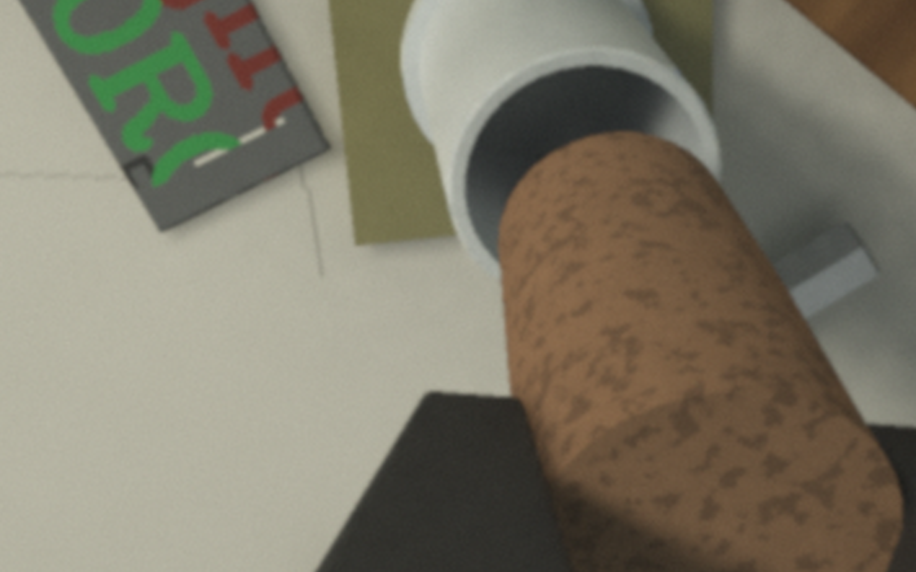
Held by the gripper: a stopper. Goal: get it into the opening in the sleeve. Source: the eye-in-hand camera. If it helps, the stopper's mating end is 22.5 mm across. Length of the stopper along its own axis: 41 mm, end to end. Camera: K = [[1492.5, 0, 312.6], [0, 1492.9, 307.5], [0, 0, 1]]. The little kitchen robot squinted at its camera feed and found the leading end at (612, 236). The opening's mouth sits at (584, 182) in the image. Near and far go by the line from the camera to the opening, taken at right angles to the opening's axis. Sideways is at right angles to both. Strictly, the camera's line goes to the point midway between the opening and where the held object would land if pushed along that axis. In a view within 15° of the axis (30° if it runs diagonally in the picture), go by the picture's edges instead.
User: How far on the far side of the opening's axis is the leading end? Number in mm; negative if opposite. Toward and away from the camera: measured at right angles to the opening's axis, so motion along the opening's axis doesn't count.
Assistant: 0

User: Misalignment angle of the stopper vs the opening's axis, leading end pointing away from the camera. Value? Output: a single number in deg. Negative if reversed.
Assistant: -6

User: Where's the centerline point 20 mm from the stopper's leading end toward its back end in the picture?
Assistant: (655, 363)

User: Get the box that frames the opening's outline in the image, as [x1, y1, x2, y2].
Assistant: [464, 65, 704, 291]

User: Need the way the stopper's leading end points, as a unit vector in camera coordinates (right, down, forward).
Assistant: [0.01, -0.53, 0.85]

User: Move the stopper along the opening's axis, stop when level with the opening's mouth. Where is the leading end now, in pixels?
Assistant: (585, 178)

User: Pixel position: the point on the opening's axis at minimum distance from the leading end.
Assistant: (611, 239)
